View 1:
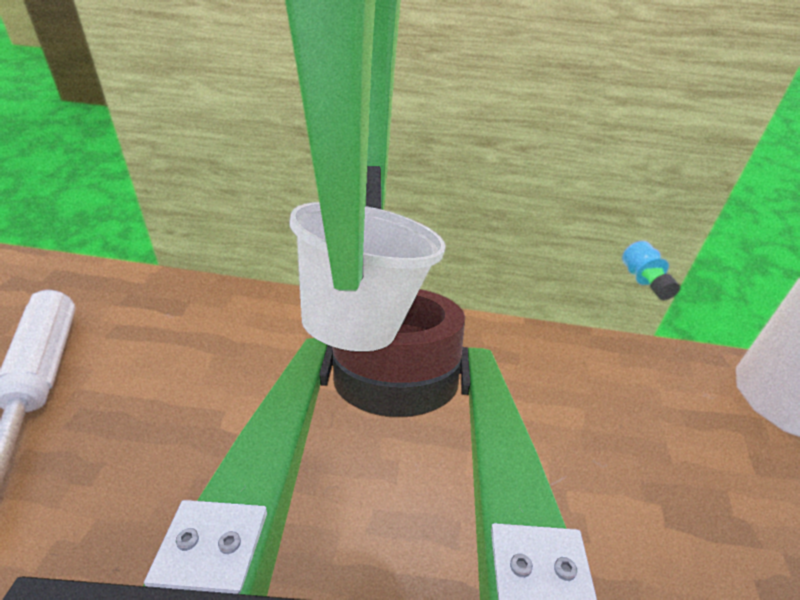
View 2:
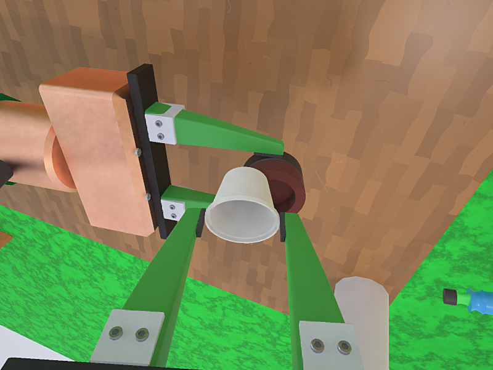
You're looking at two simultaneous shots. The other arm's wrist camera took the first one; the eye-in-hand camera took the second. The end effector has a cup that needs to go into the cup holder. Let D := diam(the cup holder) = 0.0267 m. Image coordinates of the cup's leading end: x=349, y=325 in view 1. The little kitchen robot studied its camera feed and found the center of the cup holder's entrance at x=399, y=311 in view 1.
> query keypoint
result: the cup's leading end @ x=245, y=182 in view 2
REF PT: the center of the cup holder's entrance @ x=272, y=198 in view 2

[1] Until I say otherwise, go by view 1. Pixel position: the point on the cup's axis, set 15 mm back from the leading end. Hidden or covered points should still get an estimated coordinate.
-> x=360, y=273
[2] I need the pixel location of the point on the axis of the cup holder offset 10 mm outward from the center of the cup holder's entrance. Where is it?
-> x=400, y=279
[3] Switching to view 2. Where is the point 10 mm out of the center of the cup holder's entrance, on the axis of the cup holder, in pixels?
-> x=272, y=209
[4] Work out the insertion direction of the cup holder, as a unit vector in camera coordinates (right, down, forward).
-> [0.05, -0.60, 0.80]
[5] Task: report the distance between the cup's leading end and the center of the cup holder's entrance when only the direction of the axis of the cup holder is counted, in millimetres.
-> 2.4
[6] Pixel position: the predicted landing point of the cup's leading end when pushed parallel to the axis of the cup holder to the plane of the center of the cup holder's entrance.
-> x=245, y=180
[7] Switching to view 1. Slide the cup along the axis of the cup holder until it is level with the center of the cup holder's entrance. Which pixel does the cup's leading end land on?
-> x=349, y=333
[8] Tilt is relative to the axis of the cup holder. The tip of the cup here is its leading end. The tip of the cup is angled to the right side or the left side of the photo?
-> It is angled to the left side.
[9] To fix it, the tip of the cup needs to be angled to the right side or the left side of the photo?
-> It needs to be angled to the right side.
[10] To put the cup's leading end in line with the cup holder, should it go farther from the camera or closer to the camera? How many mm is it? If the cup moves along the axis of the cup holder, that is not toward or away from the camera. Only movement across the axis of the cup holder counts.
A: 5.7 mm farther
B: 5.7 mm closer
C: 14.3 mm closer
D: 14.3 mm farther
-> D
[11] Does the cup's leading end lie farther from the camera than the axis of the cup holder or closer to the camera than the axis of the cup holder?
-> closer
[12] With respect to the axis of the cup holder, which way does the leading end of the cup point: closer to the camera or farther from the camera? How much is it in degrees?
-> 1.5° farther
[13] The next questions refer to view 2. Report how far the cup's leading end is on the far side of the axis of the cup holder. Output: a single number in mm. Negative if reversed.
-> -12.5
